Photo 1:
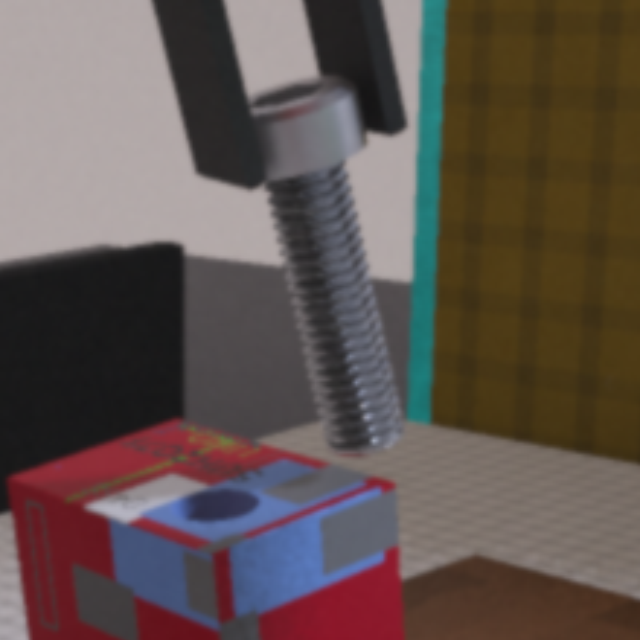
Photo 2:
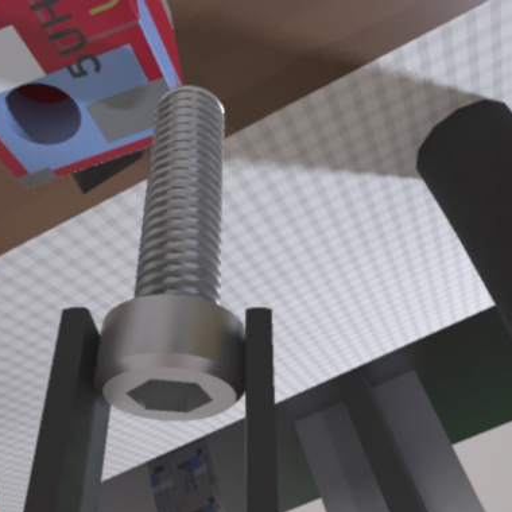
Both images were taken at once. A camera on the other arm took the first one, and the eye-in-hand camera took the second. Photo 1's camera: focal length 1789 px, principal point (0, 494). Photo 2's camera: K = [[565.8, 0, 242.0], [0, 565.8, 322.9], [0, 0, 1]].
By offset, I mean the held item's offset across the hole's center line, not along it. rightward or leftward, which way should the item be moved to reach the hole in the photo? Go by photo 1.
leftward
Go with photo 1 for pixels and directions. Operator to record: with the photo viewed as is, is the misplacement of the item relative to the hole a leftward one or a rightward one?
Rightward
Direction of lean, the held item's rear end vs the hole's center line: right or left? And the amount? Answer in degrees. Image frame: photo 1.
8.9° left
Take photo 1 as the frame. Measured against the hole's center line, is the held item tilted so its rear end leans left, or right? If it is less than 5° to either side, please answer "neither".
left
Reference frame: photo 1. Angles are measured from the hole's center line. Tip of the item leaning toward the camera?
No
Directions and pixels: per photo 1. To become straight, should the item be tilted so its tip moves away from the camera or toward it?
It should be tilted so its tip moves toward the camera.
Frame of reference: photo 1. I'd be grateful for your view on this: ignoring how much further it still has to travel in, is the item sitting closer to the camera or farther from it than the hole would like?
farther
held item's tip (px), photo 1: (366, 440)
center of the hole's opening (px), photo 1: (215, 505)
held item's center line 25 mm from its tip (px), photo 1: (338, 322)
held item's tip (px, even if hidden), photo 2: (190, 113)
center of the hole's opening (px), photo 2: (42, 115)
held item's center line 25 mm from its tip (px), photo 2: (184, 194)
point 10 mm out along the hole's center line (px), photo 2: (42, 146)
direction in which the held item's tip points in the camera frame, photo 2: [0.00, -0.86, 0.52]
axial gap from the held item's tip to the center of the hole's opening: 5.6 mm
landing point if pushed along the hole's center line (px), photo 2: (187, 97)
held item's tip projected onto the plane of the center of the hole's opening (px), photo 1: (367, 466)
